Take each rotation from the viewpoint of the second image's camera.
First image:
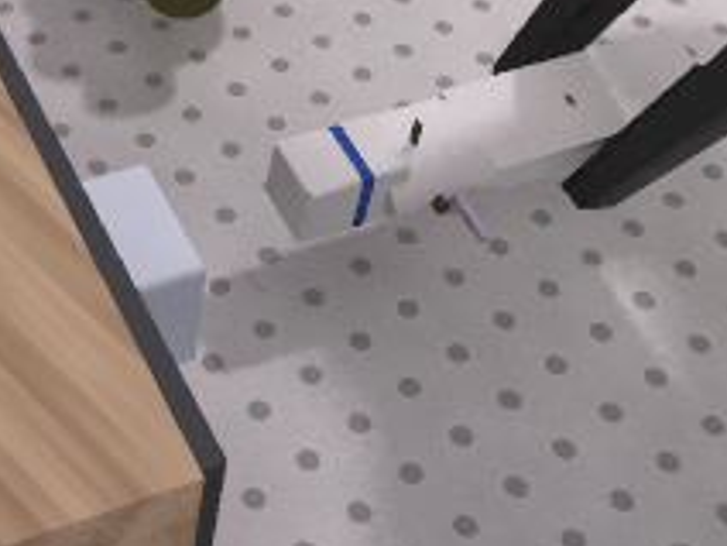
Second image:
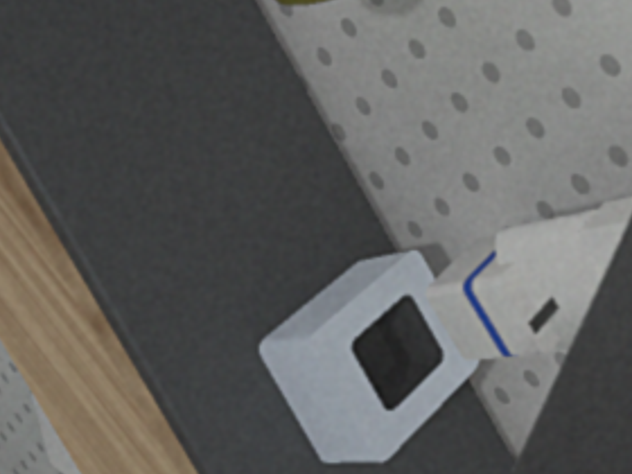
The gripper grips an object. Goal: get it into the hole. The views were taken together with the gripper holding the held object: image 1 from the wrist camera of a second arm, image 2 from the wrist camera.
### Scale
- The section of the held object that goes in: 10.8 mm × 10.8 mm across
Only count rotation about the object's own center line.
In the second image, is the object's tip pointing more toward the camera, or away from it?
Away
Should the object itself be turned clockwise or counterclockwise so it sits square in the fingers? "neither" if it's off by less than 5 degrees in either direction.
Counterclockwise
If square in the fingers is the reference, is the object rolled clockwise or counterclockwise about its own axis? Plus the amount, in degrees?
Clockwise, 8 degrees
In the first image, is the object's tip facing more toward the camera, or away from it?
Toward
